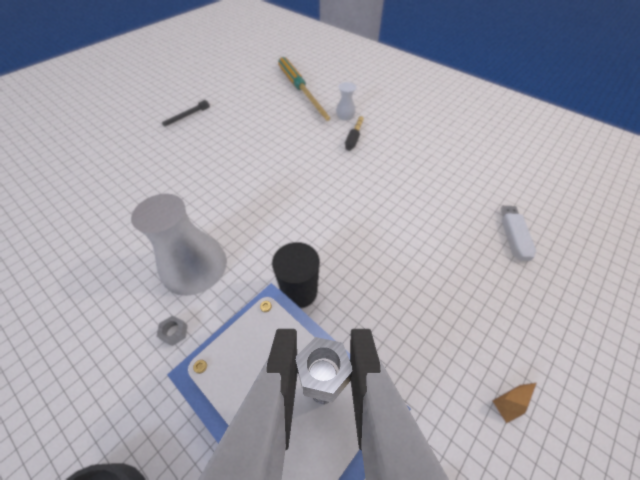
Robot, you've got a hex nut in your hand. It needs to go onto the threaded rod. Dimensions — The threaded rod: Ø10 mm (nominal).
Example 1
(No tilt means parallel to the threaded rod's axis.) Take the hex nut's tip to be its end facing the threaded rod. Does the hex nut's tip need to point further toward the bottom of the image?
No

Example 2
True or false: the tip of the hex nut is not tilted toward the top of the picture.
True

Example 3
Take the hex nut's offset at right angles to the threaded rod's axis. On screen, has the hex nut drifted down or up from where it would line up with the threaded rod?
Down
